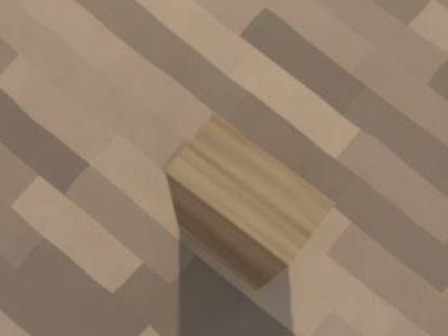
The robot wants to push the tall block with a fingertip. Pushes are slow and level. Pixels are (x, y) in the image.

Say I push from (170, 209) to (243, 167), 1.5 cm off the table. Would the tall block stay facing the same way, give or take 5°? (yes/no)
no
